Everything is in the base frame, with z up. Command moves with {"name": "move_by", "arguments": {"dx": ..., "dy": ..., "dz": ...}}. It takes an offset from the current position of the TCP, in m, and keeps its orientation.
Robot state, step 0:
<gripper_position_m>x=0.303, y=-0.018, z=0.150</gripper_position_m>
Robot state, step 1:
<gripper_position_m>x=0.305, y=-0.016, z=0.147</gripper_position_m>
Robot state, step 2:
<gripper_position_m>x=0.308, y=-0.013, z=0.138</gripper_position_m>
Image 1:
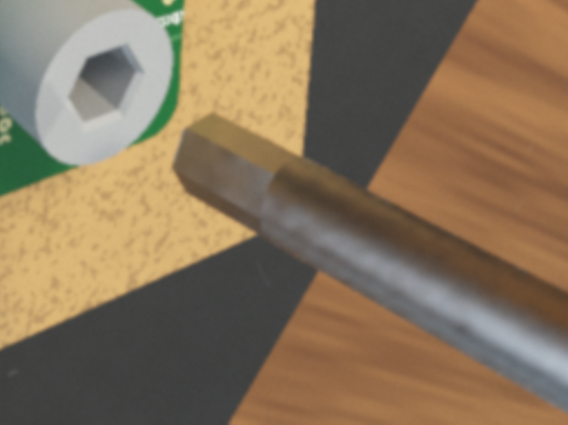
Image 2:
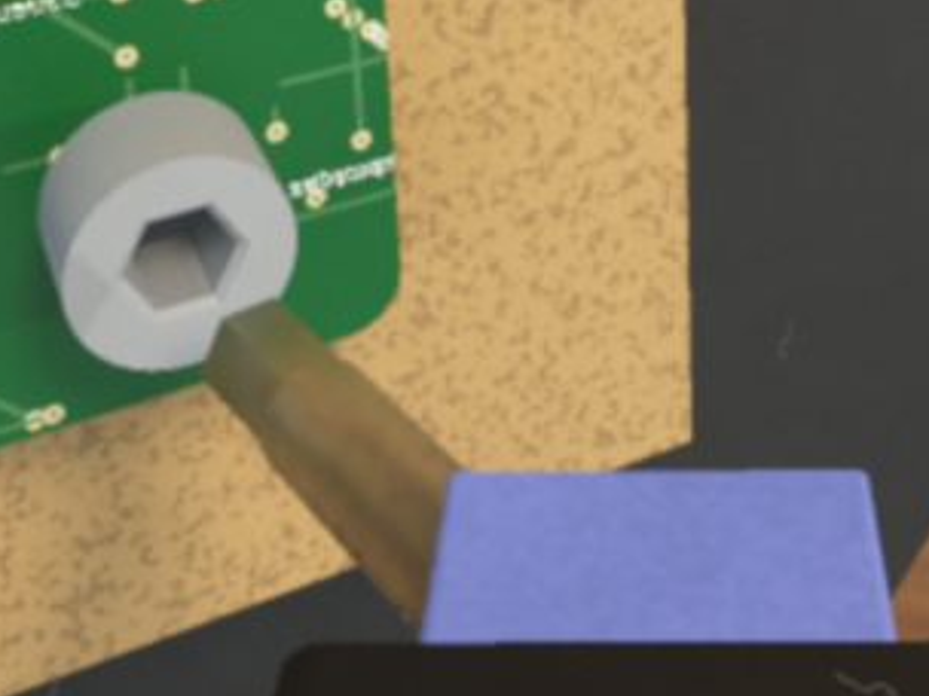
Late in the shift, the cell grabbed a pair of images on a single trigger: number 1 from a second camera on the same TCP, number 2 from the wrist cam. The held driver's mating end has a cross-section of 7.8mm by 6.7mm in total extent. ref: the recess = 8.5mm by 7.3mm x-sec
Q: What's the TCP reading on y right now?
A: -0.013

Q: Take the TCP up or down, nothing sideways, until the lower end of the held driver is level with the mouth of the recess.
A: {"name": "move_by", "arguments": {"dx": 0.000, "dy": 0.000, "dz": -0.011}}

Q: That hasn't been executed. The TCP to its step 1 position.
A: {"name": "move_by", "arguments": {"dx": -0.003, "dy": -0.003, "dz": 0.009}}
